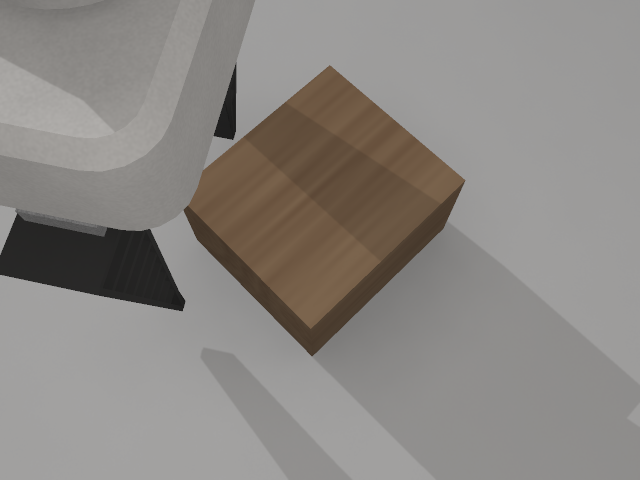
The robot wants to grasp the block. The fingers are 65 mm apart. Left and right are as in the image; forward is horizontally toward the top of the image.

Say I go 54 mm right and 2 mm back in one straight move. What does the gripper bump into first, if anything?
The block
